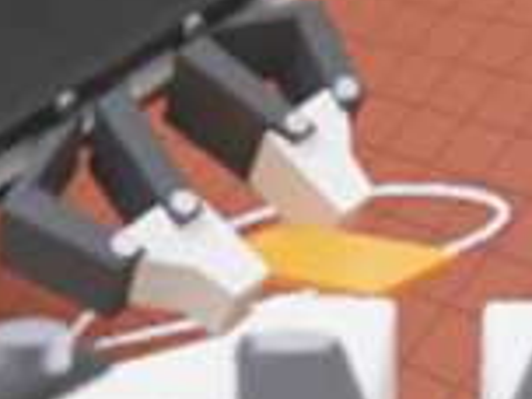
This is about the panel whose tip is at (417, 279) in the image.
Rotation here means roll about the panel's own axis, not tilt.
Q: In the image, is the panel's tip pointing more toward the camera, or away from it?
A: toward
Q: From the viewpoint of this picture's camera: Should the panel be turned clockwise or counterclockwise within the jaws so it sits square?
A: counterclockwise
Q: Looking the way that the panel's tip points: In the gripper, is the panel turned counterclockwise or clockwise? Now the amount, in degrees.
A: 13 degrees counterclockwise
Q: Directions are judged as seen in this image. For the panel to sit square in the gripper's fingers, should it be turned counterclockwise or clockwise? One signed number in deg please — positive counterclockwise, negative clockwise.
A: 13
